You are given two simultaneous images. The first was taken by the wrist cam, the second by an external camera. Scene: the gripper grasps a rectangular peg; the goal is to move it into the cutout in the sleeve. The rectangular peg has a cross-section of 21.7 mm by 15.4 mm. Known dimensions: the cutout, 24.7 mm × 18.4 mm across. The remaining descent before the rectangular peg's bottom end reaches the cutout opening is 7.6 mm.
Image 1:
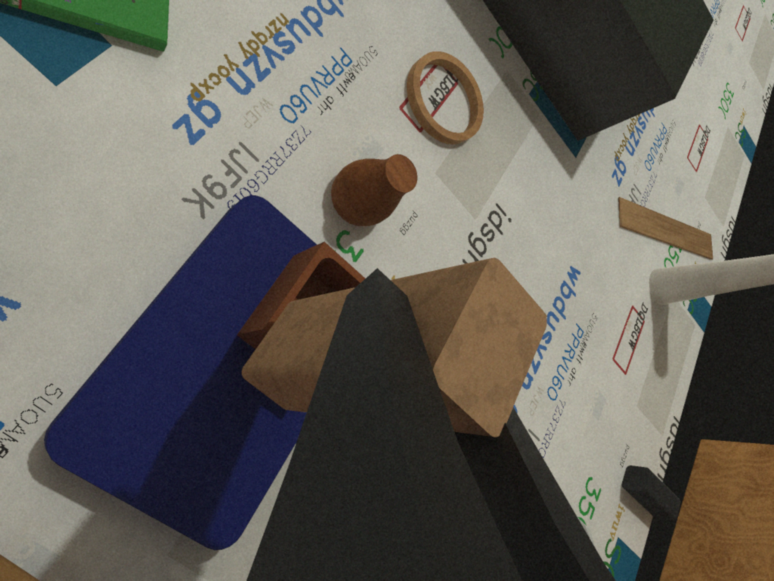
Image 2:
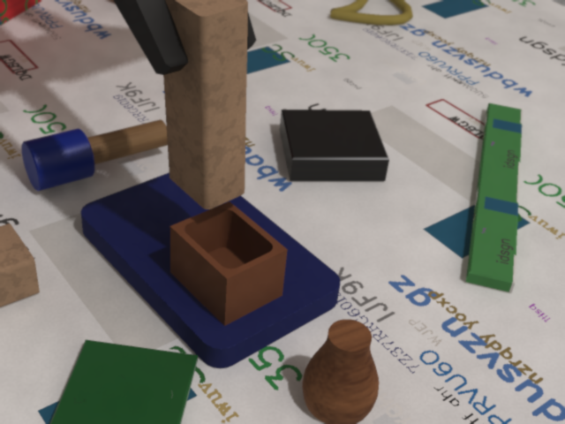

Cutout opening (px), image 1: [328, 310]
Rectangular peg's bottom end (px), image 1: [291, 354]
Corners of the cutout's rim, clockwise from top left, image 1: [326, 252], [374, 295], [330, 370], [275, 327]
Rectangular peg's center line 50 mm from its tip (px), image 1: [435, 347]
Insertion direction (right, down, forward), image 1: [-0.56, 0.14, 0.81]
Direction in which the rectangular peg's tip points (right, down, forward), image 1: [-0.60, 0.12, 0.79]
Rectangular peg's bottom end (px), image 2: [206, 184]
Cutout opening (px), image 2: [228, 237]
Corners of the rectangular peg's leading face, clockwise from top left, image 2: [167, 175], [207, 159], [247, 192], [206, 211]
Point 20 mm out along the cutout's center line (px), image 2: [230, 184]
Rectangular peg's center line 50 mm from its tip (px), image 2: [203, 38]
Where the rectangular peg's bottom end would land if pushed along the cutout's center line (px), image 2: [206, 203]
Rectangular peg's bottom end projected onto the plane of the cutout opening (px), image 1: [278, 356]

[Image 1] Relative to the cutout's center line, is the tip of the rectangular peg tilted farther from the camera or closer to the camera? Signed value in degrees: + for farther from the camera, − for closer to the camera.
-2

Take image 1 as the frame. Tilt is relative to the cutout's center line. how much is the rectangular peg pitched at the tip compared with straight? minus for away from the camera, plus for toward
+2°

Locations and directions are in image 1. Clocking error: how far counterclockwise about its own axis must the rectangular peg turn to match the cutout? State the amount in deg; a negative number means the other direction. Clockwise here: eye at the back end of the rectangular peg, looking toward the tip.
1

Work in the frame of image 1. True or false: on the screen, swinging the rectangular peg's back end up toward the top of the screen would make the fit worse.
False

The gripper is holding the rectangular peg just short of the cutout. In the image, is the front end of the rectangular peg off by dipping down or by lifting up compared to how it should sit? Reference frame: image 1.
up

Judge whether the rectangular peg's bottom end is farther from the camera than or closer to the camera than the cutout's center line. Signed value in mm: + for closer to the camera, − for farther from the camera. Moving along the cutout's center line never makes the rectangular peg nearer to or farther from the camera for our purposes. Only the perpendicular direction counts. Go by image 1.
16
